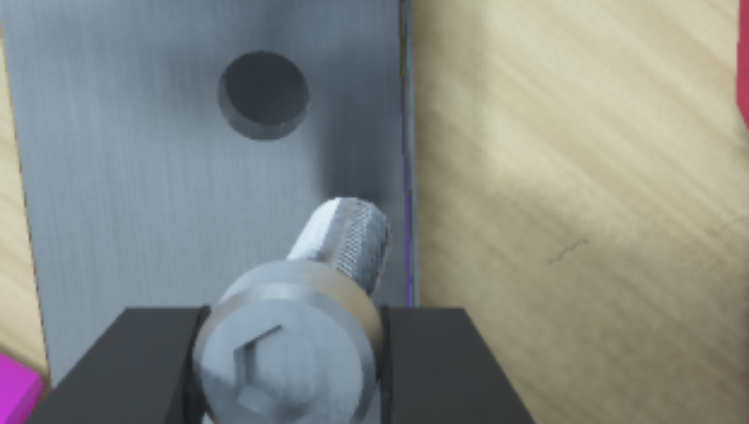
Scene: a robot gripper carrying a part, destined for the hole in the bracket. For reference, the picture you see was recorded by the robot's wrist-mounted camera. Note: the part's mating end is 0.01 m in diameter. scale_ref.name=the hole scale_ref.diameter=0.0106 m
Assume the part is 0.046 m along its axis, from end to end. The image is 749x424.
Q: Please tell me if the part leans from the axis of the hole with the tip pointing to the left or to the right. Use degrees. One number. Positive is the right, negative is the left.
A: +6

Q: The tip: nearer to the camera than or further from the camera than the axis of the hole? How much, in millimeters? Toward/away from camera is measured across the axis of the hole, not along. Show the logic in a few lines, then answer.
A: Tip at [349, 238], hole at [263, 96]
Gap along the axis ≈ 9.4 mm
Pushed straight in, it lands at [353, 210]
Its miss has a component of 88.8 px further from the camera
Scale that way ≈ 8.2 px/mm
Offset = 88.8 / 8.2 = 10.8 mm
Answer: 10.8 mm further

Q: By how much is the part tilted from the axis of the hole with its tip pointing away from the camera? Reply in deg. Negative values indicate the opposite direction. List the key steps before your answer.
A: If it were straight, the part would be seen about 21° from end-on
It's seen about 16° from end-on
Its back end leans 21 - 16 = 5° nearer to the camera, so its tip points further from the camera
Answer: +5

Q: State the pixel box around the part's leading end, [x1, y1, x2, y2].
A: [307, 197, 391, 279]

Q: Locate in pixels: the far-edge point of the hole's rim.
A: [253, 139]

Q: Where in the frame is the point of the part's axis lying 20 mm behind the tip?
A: [325, 287]

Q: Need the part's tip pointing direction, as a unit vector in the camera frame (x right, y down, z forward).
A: [0.11, -0.30, 0.95]

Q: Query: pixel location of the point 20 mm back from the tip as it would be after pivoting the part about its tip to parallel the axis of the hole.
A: [340, 308]

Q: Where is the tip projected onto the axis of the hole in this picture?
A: [254, 119]
